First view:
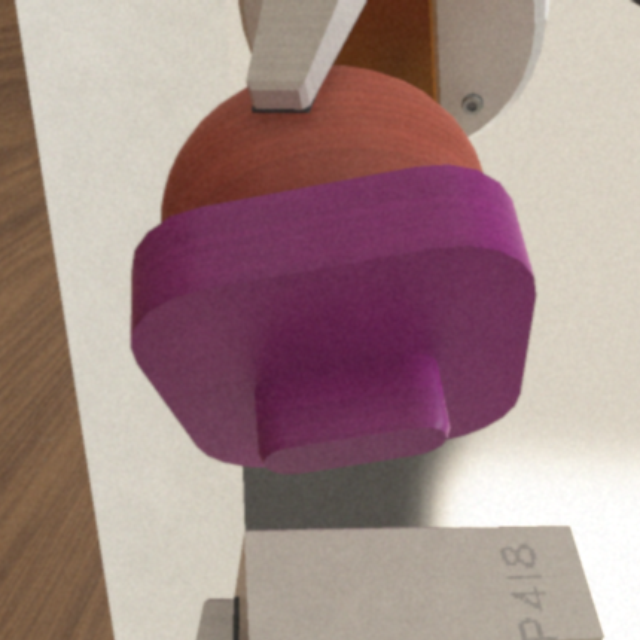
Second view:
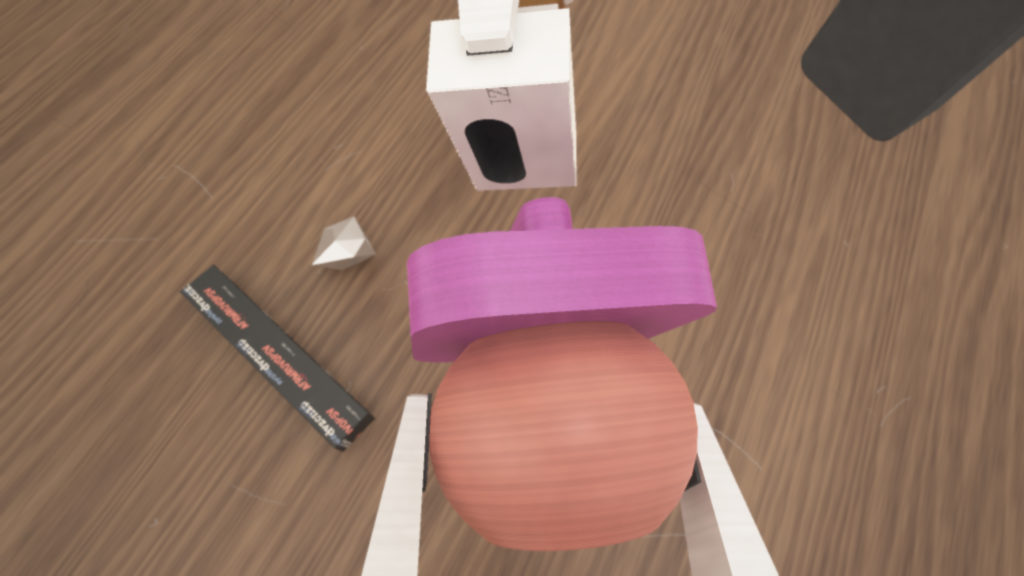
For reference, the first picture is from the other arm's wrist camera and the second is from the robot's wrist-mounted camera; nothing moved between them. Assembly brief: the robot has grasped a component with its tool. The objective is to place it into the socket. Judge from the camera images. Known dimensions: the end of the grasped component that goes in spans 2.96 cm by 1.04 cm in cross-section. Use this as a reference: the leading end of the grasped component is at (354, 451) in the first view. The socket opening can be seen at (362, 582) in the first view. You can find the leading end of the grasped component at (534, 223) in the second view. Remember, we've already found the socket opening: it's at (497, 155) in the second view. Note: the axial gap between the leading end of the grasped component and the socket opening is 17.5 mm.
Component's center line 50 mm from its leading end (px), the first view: (321, 203)
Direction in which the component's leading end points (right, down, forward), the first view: [0.11, 0.89, -0.45]
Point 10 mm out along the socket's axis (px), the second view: (496, 193)
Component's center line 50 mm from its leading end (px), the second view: (561, 452)
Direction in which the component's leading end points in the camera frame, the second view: [-0.10, -0.96, 0.24]
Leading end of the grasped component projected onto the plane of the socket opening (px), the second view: (535, 154)
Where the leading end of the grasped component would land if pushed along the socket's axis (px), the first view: (370, 556)
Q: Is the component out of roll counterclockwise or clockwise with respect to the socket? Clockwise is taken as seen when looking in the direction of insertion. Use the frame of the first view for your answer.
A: Clockwise
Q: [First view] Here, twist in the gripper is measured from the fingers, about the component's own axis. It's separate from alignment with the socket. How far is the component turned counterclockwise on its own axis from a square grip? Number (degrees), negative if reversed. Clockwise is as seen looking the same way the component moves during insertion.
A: 0
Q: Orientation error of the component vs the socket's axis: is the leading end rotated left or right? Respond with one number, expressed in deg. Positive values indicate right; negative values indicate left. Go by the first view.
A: 0
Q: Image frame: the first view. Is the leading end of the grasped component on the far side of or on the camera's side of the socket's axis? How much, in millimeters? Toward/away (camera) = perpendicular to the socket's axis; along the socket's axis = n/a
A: Camera's side, 8.8 mm
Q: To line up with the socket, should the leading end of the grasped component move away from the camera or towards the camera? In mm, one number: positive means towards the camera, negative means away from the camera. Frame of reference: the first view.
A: -8.8
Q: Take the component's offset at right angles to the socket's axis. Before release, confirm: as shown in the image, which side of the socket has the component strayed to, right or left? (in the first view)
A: Right
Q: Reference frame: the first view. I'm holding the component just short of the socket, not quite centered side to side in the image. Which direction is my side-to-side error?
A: Rightward.
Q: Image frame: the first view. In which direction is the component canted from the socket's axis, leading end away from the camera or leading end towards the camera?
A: Away
